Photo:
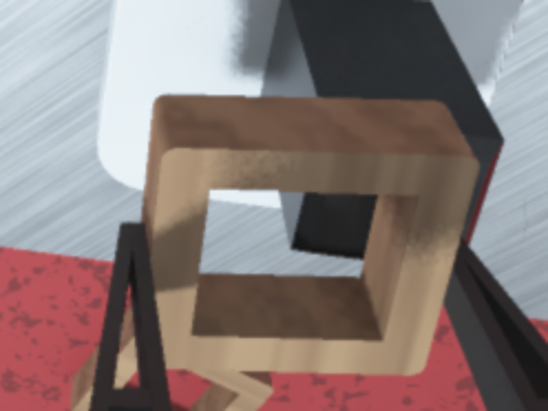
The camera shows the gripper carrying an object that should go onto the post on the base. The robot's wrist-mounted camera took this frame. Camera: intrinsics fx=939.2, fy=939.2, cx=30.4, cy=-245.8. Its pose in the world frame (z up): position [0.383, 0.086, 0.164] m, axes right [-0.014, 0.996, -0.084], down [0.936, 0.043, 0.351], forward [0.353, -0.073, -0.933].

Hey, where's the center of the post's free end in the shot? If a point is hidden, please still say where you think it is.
(397, 209)

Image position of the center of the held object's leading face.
(281, 206)

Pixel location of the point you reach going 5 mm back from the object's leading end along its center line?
(292, 240)

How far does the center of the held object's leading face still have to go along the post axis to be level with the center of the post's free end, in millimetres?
3.3 mm

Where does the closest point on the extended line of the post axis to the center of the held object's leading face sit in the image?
(405, 230)

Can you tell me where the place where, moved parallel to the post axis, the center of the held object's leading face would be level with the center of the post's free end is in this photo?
(277, 186)

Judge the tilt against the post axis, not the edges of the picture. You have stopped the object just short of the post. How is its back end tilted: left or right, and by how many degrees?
Right, 4°

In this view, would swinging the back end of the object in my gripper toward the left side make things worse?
No

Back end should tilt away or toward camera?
toward

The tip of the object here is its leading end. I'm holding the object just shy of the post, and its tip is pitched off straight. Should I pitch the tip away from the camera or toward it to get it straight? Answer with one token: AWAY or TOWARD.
AWAY

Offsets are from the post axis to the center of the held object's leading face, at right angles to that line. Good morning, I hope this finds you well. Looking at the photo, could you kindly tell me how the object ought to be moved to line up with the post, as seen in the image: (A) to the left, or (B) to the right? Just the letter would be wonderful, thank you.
B

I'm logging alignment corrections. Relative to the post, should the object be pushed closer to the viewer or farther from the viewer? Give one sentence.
It should be pushed farther from the viewer.

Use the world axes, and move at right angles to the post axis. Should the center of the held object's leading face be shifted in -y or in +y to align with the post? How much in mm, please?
+y, 15.6 mm

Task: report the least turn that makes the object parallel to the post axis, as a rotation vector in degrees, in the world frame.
[5, -1, 0]

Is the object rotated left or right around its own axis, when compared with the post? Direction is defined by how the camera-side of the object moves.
left

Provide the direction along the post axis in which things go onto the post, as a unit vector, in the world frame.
[0.00, 0.00, -1.00]

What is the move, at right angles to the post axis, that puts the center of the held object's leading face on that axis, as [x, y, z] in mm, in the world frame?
[2.3, 15.6, 0.0]
